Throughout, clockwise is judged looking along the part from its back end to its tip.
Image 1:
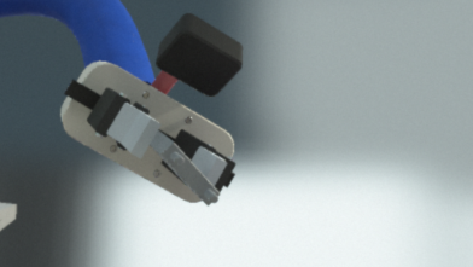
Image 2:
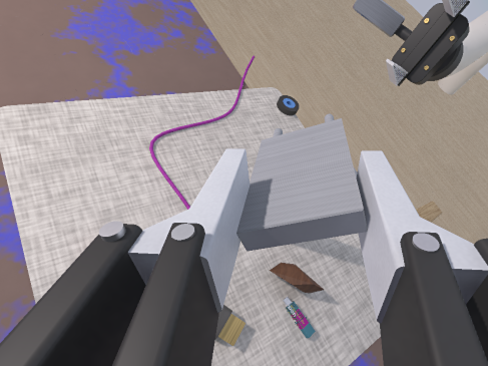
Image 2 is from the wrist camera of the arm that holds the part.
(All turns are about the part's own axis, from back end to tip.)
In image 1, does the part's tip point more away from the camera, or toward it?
toward
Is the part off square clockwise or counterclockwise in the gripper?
counterclockwise
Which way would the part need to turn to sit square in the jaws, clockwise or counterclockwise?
clockwise
